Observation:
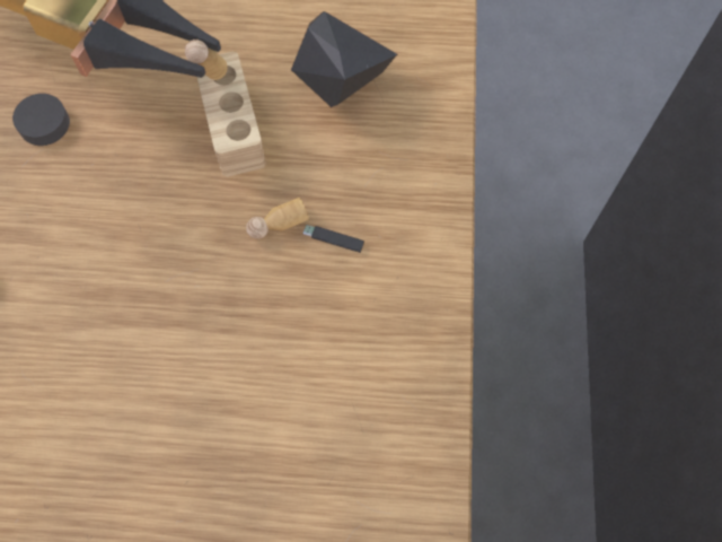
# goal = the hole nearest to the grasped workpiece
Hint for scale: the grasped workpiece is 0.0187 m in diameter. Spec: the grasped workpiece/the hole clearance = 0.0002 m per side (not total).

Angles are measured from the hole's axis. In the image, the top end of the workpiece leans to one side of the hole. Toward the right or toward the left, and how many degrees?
Toward the left, 16.5°
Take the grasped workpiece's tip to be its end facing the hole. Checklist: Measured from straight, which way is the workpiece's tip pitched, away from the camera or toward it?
The tip is pitched 14.4° away from the camera.
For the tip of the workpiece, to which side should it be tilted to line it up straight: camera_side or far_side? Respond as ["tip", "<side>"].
["tip", "camera_side"]
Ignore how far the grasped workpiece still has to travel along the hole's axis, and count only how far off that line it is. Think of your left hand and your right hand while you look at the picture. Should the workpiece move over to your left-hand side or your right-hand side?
It should move over to the right-hand side.
